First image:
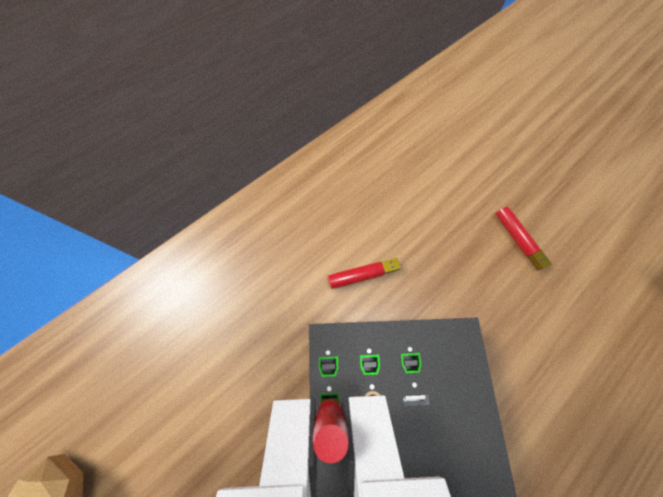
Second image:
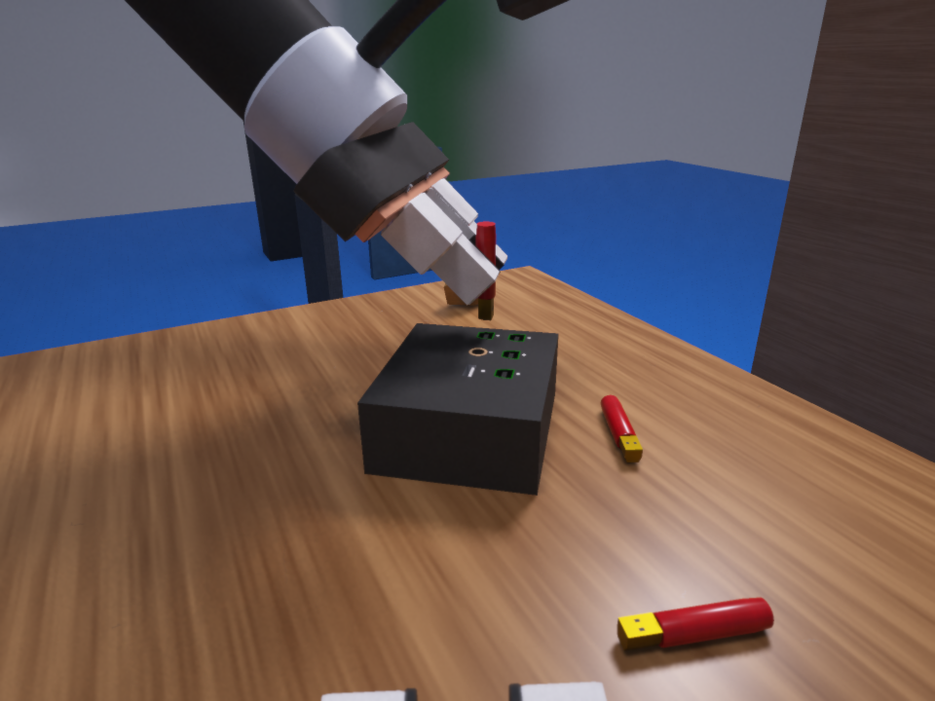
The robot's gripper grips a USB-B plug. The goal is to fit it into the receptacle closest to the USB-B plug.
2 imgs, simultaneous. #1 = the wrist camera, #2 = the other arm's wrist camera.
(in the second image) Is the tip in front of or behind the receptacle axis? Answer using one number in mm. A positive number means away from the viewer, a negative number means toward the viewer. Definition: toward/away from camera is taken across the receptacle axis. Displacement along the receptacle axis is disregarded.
0.0
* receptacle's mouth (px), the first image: (329,403)
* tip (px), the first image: (329,407)
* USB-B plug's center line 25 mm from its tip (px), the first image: (330,421)
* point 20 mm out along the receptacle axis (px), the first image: (329,412)
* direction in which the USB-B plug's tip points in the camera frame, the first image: [-0.01, 0.34, 0.94]
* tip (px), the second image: (485,317)
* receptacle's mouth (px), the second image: (485,335)
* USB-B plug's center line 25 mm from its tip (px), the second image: (485,272)
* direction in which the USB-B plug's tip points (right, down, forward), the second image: [0.01, 0.91, 0.42]
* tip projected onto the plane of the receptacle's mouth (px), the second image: (485,335)
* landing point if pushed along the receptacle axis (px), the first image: (329,403)
